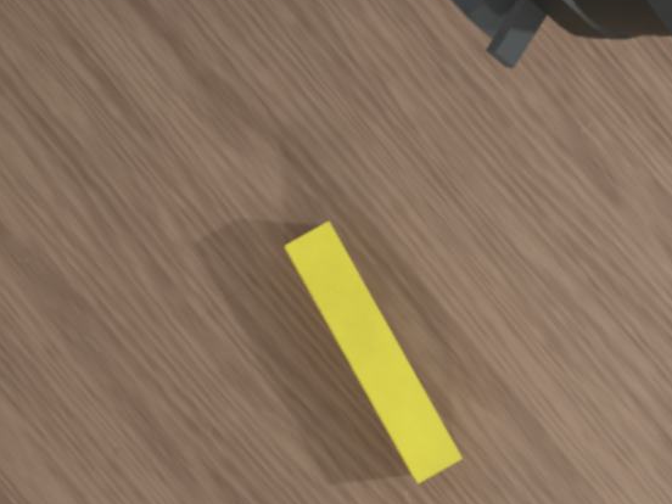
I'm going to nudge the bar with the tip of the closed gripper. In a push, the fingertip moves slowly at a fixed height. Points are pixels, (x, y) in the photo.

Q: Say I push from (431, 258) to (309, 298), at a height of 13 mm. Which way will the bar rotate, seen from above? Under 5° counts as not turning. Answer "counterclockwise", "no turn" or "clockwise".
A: counterclockwise
